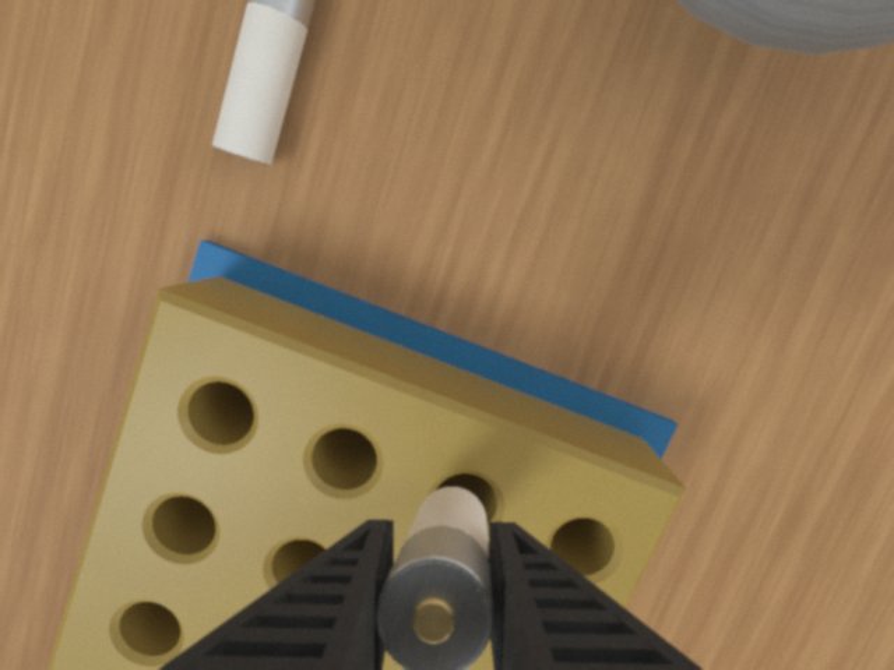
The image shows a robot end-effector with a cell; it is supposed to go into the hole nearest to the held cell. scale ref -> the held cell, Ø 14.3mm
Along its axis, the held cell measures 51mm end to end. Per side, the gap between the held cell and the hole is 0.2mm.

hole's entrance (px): (464, 506)
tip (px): (452, 521)
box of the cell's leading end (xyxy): [417, 486, 486, 557]
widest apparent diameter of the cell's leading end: 71 px
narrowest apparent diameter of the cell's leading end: 68 px
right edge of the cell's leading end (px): (486, 521)
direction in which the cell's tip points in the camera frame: [0.05, 0.08, 1.00]
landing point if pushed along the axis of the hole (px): (452, 499)

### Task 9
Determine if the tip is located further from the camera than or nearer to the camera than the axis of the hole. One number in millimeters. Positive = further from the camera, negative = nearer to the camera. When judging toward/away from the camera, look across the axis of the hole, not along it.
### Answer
-1.8

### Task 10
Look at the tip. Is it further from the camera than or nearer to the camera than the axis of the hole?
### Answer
nearer

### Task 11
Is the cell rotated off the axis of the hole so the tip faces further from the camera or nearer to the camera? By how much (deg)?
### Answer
further, 16 degrees

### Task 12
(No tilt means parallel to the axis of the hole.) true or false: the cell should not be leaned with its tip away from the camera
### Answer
true
